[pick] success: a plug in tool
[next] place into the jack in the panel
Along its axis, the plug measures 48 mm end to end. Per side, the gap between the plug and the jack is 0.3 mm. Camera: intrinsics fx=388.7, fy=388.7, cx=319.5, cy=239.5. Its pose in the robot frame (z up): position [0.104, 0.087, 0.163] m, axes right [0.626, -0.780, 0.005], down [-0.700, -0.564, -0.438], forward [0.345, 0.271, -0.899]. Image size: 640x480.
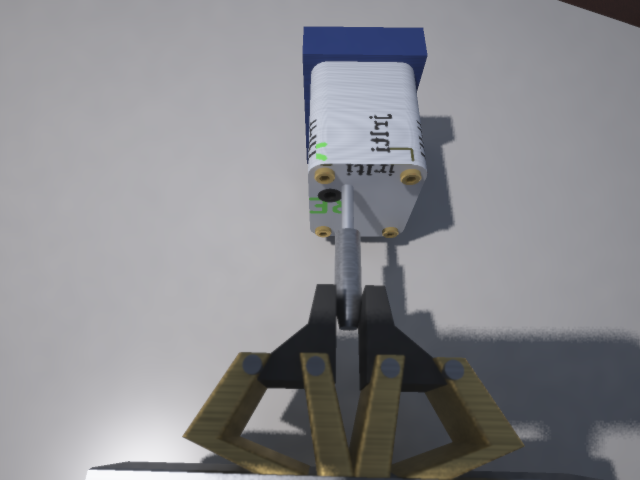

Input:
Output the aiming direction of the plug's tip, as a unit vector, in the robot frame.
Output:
[0.79, 0.61, 0.00]
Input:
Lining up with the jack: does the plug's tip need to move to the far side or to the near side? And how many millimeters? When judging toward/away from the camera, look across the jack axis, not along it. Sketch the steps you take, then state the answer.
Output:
Tip at [347, 186], jack at [330, 195]
Gap along the axis ≈ 1.1 mm
Pushed straight in, it lands at [347, 183]
Its miss has a component of 11.9 px to the near side
Scale that way ≈ 1.6 px/mm
Offset = 11.9 / 1.6 = 7.4 mm
Answer: Far side, 7.4 mm
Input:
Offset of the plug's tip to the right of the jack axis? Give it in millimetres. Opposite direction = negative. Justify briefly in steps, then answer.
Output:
Tip at [347, 186], jack at [330, 195]
Gap along the axis ≈ 1.1 mm
Pushed straight in, it lands at [347, 183]
Its miss has a component of 17.1 px right
Scale that way ≈ 2.89 px/mm
Offset = 17.1 / 2.89 = 5.9 mm
Answer: 5.9
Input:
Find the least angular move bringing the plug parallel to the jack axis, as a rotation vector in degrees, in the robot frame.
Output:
[0, 0, 1]
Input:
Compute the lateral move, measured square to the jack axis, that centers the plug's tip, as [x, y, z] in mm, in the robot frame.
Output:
[-3.4, 4.4, -7.8]
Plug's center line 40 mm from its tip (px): [348, 301]
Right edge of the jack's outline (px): [336, 195]
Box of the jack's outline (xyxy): [323, 192, 336, 199]
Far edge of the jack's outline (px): [330, 199]
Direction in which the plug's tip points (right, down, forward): [0.02, -0.90, 0.44]
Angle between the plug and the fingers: 0°
